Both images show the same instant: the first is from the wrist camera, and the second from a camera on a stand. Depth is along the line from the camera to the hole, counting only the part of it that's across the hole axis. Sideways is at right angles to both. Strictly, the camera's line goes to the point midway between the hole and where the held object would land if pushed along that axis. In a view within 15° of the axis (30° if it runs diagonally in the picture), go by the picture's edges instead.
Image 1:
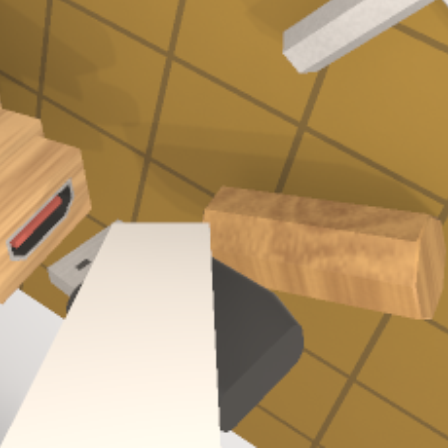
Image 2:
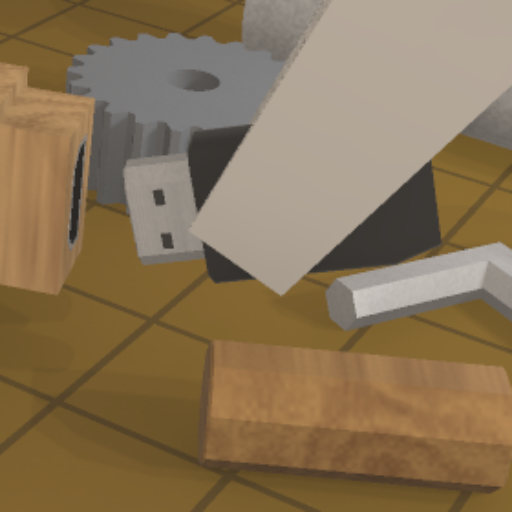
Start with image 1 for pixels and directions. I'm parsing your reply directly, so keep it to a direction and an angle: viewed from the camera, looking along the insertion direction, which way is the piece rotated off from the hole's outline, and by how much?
clockwise 2°
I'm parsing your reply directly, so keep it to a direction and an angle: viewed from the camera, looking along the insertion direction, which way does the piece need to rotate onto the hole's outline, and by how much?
counterclockwise 2°
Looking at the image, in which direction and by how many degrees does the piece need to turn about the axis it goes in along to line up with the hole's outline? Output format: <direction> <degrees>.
counterclockwise 2
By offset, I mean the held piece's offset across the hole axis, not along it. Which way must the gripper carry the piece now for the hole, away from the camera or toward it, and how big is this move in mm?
Toward the camera, 2 mm.
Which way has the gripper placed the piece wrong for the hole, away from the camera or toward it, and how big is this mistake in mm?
Away from the camera, 2 mm.
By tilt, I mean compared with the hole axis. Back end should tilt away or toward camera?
away
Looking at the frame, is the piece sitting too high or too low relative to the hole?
Too low
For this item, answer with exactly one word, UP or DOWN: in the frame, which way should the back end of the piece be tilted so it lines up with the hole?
UP
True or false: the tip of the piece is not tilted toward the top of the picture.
False
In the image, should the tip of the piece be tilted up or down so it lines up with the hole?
down
